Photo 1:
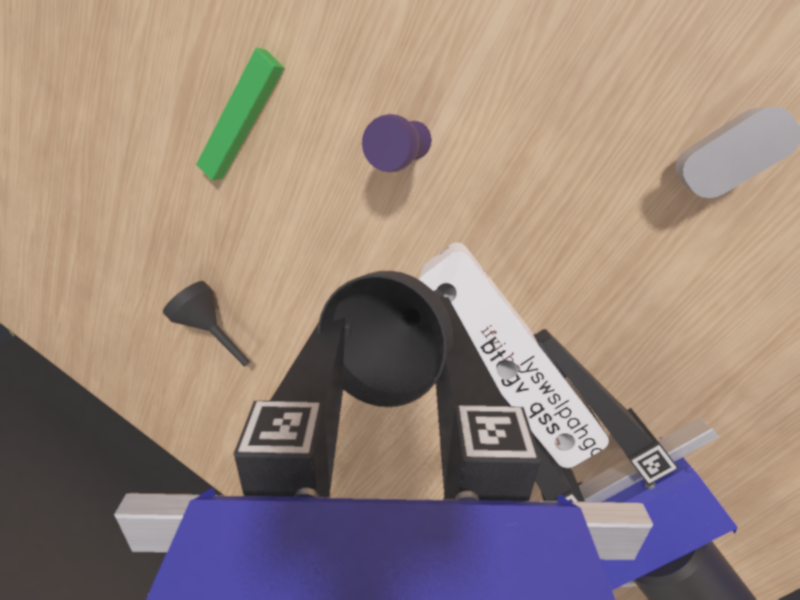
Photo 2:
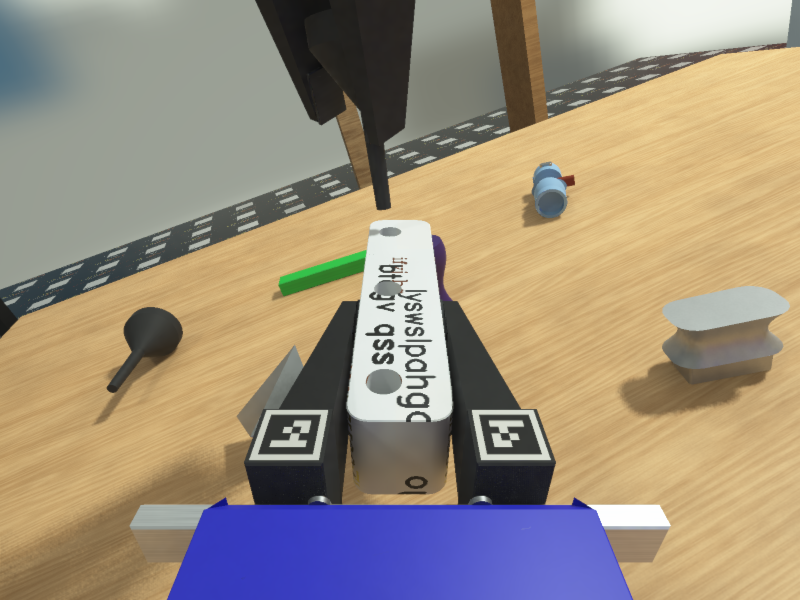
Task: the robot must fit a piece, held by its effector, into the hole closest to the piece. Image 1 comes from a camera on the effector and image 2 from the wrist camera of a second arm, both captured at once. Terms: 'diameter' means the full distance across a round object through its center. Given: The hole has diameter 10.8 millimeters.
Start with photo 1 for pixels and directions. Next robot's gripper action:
Swing the piece's rear end 12° right and 3° down in the image, pivoting on its tip. Shift the piece 4.3 mm right and 0.7 mm down in the image. Then slide it straight in.
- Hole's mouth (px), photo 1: (446, 293)
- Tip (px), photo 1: (437, 296)
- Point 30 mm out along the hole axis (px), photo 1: (446, 309)
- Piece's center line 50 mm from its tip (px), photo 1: (406, 321)
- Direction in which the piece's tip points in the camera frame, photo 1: [0.31, -0.19, 0.93]
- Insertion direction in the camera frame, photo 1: [0.10, -0.26, 0.96]
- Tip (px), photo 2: (383, 208)
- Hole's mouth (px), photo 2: (390, 231)
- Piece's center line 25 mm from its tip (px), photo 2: (376, 153)
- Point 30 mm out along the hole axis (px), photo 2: (389, 170)
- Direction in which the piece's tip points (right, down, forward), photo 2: [0.13, 0.91, 0.39]
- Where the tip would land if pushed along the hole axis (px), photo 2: (384, 228)
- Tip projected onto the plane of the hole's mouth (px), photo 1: (437, 291)
